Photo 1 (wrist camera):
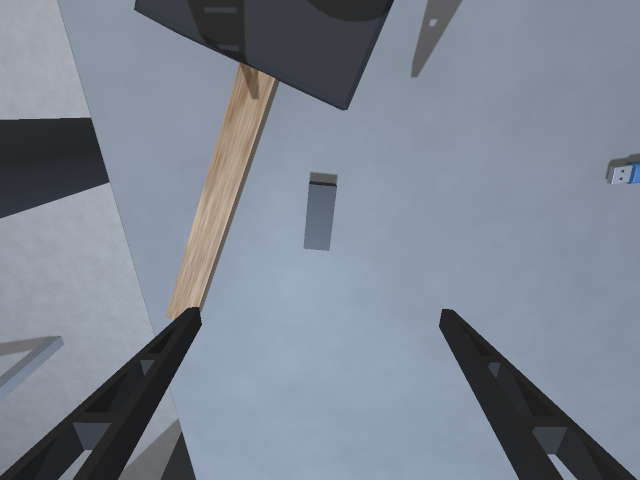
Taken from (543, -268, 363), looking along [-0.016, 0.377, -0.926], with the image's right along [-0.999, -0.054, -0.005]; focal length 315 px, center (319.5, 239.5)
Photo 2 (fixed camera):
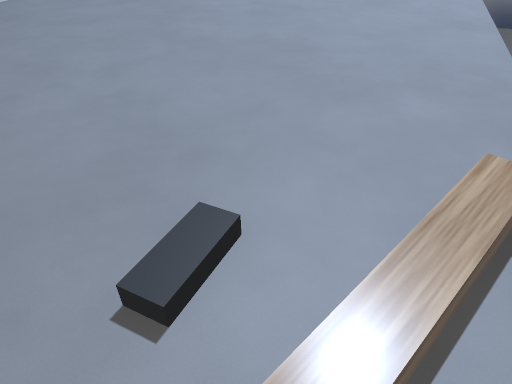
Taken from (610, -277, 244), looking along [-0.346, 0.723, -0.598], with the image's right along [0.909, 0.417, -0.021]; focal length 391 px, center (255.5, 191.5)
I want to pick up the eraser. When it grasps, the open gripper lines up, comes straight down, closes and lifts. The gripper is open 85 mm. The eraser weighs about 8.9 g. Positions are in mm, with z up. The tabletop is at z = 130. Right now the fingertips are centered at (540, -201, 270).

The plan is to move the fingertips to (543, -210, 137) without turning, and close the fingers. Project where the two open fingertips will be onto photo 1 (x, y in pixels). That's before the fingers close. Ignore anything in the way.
(259, 196) and (375, 197)

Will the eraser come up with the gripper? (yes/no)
yes

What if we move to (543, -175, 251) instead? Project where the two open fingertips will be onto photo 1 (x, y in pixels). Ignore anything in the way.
(213, 338) and (406, 339)

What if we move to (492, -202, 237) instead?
(331, 274) and (520, 276)

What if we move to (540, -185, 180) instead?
(253, 251) and (386, 252)

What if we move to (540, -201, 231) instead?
(230, 266) and (411, 267)
